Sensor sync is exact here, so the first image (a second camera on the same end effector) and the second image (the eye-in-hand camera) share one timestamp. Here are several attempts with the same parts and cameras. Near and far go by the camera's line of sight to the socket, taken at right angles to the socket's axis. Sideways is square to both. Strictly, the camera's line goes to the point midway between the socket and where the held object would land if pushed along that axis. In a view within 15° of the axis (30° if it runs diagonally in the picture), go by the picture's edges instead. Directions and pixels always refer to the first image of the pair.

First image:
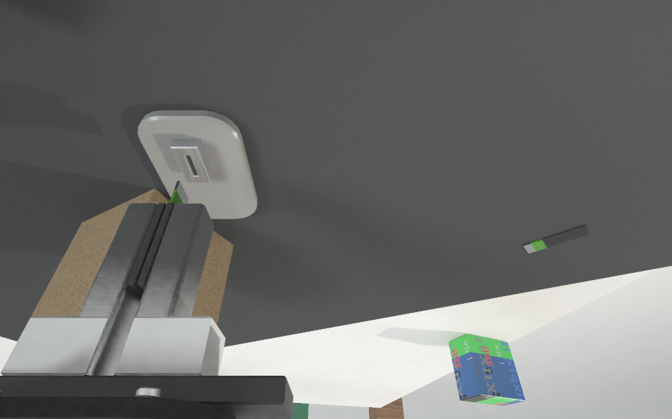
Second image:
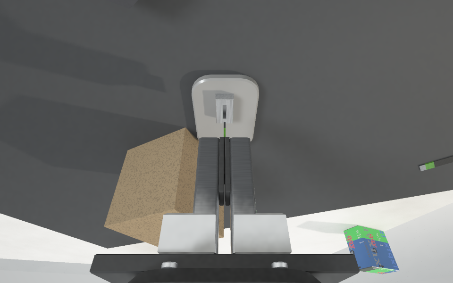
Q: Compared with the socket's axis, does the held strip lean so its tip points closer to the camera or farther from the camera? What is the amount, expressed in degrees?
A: 0°
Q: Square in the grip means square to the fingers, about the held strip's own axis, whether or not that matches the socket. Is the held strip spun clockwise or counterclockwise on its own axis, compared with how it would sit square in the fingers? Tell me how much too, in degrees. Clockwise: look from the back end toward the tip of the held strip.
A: 0°
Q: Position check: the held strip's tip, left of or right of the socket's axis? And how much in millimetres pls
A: 0.0 mm
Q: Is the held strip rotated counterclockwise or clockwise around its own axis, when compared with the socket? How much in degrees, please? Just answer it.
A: 0°
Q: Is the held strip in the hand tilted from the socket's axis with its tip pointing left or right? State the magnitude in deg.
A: 0°
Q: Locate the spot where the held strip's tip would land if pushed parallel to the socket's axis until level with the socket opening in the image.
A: [191, 166]

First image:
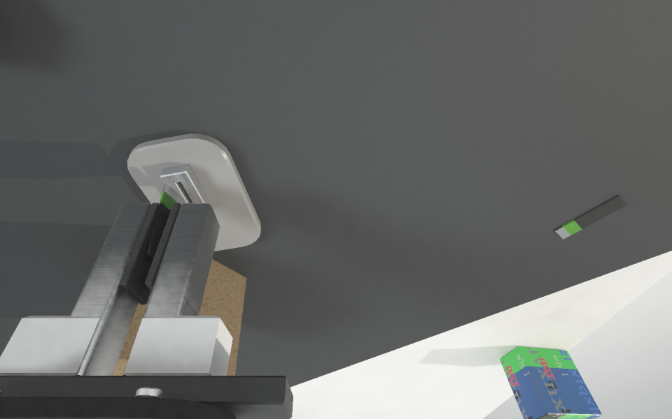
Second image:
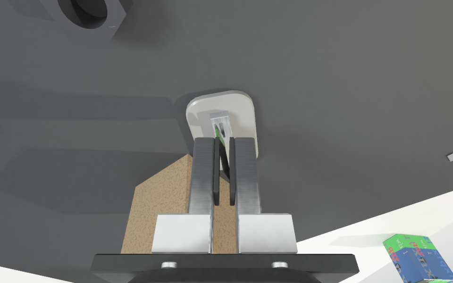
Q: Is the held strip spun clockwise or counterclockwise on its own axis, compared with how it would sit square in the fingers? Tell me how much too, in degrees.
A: Counterclockwise, 22°
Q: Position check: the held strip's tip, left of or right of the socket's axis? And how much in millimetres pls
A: Left, 3.3 mm
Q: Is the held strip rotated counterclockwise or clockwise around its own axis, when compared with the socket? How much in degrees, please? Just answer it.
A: Counterclockwise, 13°
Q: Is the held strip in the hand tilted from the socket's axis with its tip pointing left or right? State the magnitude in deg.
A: Left, 5°
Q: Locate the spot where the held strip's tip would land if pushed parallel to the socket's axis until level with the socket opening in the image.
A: [176, 188]

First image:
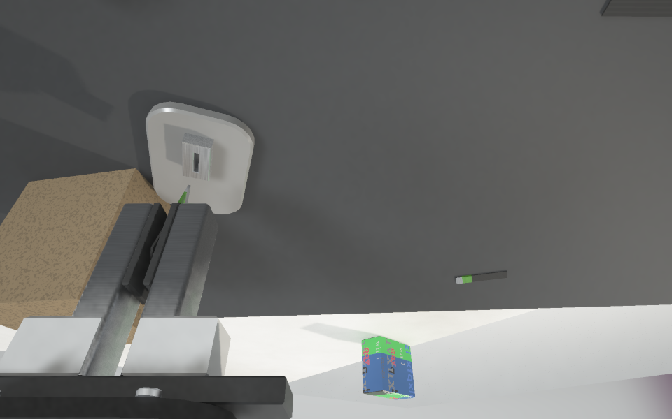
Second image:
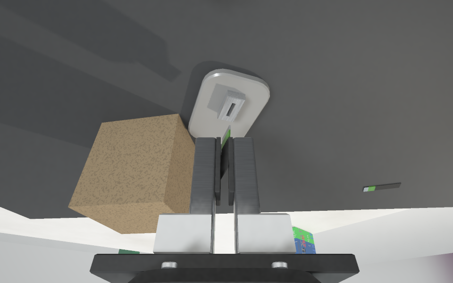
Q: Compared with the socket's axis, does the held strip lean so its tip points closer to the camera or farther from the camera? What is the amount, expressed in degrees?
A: Farther, 13°
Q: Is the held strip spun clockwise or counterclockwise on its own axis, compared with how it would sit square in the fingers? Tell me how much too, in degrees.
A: Clockwise, 22°
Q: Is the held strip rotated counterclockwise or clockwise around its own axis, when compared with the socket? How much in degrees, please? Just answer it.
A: Clockwise, 3°
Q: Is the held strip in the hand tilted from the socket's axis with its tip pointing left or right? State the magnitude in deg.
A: Right, 8°
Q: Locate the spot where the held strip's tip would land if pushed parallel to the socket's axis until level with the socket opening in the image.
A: [194, 172]

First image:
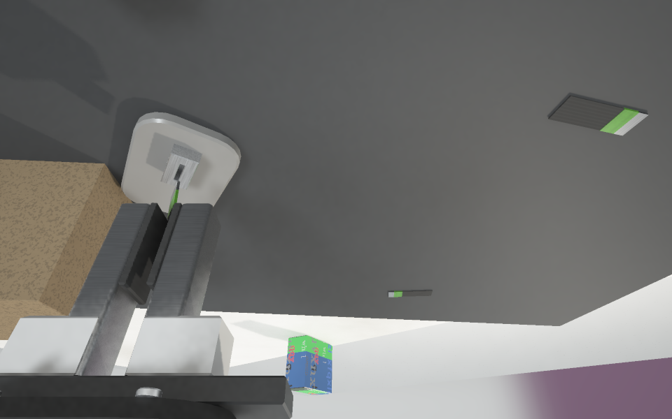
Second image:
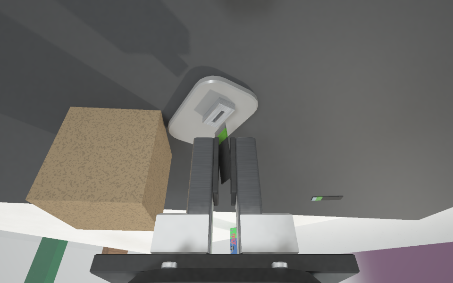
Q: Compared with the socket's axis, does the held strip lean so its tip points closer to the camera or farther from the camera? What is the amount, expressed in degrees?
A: Farther, 6°
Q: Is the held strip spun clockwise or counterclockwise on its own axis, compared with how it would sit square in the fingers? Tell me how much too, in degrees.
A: Clockwise, 32°
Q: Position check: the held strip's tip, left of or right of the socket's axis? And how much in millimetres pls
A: Right, 0.6 mm
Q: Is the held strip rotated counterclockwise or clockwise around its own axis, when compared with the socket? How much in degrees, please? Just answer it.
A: 0°
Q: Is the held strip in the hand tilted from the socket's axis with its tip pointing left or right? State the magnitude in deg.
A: Left, 6°
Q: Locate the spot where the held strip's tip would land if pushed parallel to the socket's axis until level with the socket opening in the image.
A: [181, 171]
